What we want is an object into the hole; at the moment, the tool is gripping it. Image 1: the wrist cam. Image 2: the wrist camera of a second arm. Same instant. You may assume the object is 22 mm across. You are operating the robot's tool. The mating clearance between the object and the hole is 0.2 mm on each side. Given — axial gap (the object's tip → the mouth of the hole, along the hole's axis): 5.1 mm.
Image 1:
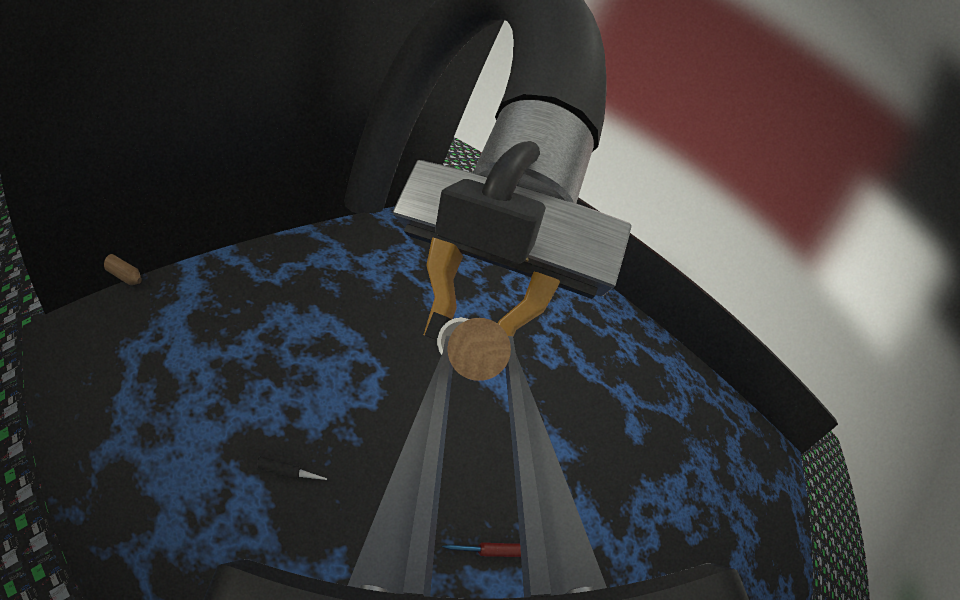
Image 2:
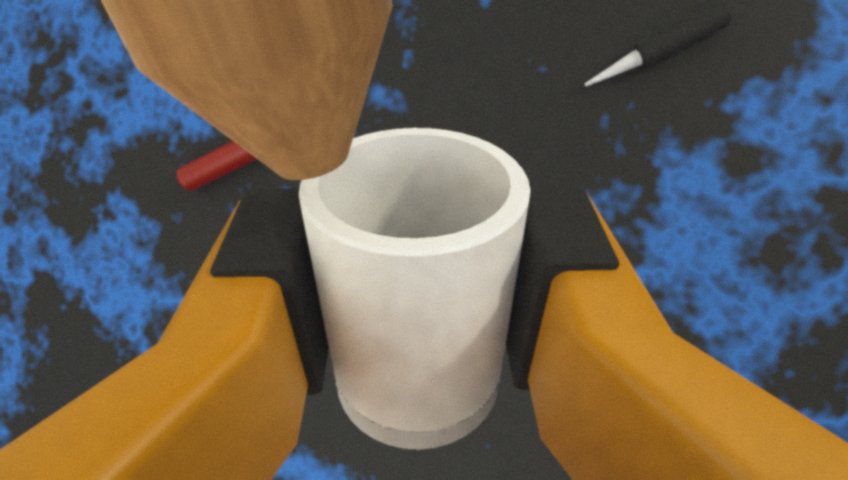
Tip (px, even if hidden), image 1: (479, 340)
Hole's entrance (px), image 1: (460, 341)
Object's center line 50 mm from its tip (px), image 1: (479, 346)
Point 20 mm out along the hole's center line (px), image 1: (452, 340)
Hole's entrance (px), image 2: (414, 178)
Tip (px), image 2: (312, 160)
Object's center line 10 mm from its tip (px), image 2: (280, 64)
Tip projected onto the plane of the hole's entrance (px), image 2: (319, 201)
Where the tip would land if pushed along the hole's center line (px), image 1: (480, 340)
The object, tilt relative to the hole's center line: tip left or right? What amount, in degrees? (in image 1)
Left, 8.0 deg
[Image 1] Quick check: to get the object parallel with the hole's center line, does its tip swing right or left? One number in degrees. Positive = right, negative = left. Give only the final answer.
+8.0
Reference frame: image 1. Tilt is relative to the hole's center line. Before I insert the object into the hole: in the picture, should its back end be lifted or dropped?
Lifted
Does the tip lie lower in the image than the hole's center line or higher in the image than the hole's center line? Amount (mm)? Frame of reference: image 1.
0 mm
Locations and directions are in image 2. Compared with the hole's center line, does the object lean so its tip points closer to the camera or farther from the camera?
Closer
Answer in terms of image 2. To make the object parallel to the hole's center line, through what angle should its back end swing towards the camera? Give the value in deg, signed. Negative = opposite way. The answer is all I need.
+1.5
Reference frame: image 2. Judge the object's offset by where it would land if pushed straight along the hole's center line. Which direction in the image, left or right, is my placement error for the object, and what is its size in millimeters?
Left, 11 mm
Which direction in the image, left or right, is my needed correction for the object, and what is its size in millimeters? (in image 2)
Right, 11 mm
